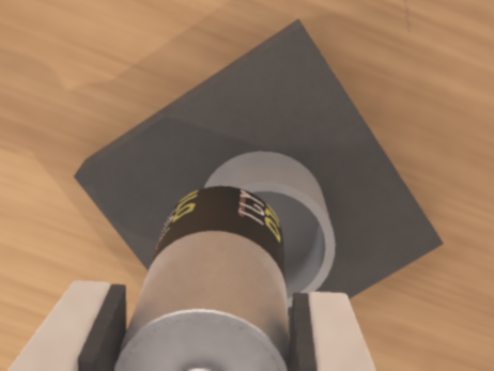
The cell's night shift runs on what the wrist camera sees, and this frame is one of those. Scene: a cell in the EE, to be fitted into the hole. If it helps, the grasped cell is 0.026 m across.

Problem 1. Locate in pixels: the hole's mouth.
(264, 248)

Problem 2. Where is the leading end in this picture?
(222, 242)

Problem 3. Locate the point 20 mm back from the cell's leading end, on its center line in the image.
(216, 288)

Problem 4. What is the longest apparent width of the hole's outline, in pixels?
123

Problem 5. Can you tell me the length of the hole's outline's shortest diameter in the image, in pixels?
111

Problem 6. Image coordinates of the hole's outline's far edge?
(263, 303)

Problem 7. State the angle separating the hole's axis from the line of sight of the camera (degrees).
26.8

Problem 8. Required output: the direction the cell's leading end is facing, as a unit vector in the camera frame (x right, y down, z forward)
[0.02, -0.25, 0.97]

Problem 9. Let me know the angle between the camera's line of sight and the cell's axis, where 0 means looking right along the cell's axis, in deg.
25.2

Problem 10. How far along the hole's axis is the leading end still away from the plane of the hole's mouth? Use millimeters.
9 mm

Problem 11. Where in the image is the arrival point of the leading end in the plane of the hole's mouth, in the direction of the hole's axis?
(224, 223)

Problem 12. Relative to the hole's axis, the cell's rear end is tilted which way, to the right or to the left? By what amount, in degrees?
1.7° left

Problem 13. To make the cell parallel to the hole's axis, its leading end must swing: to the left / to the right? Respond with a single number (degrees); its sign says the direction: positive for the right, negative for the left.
-1.7

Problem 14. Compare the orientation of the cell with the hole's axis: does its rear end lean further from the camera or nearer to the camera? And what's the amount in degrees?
1.2° nearer

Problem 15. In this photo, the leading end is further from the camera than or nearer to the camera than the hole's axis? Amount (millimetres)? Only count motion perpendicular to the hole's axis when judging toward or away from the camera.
6 mm nearer

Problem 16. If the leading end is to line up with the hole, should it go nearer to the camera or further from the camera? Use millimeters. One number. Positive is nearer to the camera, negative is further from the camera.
-6
